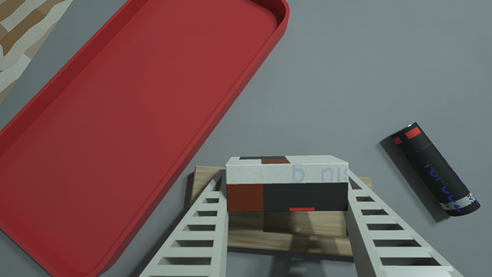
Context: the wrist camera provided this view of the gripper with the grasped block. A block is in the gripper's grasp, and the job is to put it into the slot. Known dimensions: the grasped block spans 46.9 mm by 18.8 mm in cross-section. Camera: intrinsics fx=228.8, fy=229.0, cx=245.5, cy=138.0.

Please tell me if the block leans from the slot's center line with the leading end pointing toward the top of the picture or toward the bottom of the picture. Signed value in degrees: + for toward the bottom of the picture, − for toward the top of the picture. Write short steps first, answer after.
Leading end at (280, 175)
20 mm back along its center line: (285, 186)
If it were straight, that would be at (287, 170)
The difference has a component of 16.4 px toward the bottom of the picture
At about 2.57 px/mm, that's 16.4 / 2.57 = 6.4 mm
Its rear end leans asin(6.4 / 20) = 19° that way, so its leading end points toward the top of the picture
So: -19
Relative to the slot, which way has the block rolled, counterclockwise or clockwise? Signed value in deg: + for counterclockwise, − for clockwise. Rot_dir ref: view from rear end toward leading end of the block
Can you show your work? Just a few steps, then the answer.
Across its leading end, its midline runs from (232, 176) to (330, 174)
Matched to the slot, that would run from (232, 171) to (330, 178)
So it's rolled about 5° counterclockwise
So: 5
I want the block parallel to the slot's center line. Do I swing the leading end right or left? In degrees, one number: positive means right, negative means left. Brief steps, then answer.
Leading end at (280, 175)
20 mm back along its center line: (285, 186)
If it were straight, that would be at (287, 170)
The difference has a component of 1.4 px left
At about 2.54 px/mm, that's 1.4 / 2.54 = 0.6 mm
Its rear end leans asin(0.6 / 20) = 2° that way, so its leading end points right
So: -2
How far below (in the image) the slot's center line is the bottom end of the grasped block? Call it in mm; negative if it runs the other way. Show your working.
Leading end at (280, 175), slot at (313, 213)
Gap along the axis ≈ 9.7 mm
Pushed straight in, it lands at (278, 177)
Its miss has a component of 36.6 px toward the top of the picture
Scale that way ≈ 2.02 px/mm
Offset = 36.6 / 2.02 = 18.1 mm
So: -18.1
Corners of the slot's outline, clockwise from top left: (265, 188), (362, 195), (364, 240), (262, 232)
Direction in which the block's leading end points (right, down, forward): [0.05, -0.07, 1.00]
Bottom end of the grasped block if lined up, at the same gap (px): (318, 214)
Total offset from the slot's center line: 24.7 mm
